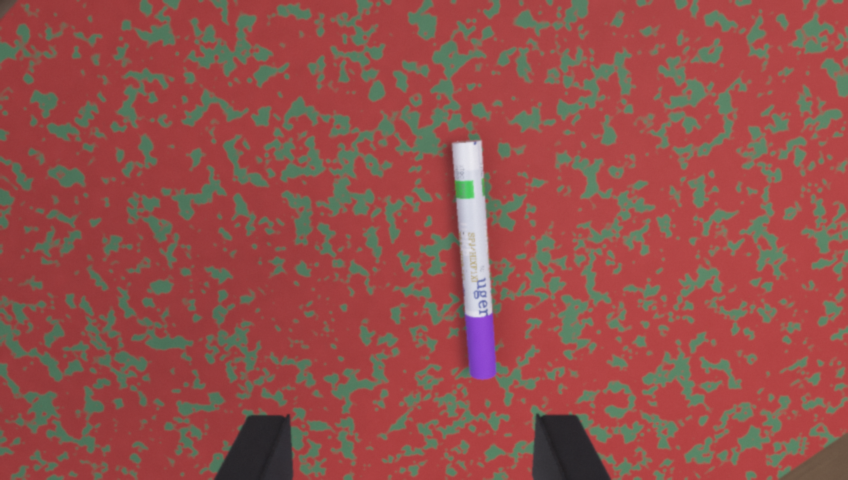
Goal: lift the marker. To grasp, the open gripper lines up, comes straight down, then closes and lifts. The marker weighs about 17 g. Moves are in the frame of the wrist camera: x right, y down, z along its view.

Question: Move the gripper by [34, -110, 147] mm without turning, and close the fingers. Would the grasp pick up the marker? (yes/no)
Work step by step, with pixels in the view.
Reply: Open fingertips: [417, 145] and [539, 146]
Their height above the table: 4 mm
Way in: clear.
The fingers overlap it by 13 mm from their tips.
Width at the pads: 15 mm
Once gripped, the pads press on it head-on.
Weight: about 17 g
Center of mass: [475, 264], 66 mm horizontally from the middle of where it's gripped
The pads can hold that.
Answer: yes
